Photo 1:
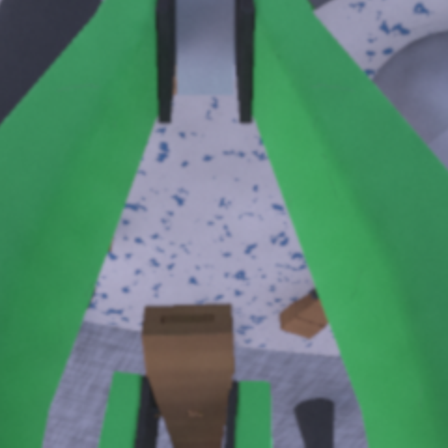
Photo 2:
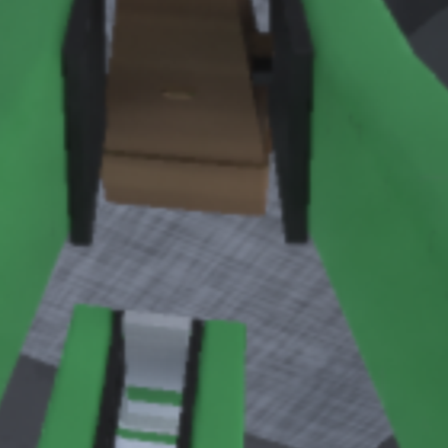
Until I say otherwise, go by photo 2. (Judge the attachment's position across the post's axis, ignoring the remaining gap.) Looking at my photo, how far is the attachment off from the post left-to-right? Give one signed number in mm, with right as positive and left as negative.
+4 mm
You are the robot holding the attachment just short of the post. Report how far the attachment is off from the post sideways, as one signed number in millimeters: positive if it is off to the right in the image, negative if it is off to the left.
+4 mm
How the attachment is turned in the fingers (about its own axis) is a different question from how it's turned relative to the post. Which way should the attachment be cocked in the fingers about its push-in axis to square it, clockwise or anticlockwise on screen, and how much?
anticlockwise, 7°
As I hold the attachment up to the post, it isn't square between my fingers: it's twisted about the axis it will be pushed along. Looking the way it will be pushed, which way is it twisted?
Clockwise
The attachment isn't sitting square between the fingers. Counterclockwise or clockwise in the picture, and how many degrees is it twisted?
Clockwise, 7°
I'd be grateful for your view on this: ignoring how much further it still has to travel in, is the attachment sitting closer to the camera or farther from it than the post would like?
closer
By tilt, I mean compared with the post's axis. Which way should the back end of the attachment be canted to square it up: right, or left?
It should be canted right.
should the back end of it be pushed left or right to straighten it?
right
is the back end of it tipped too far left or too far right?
left
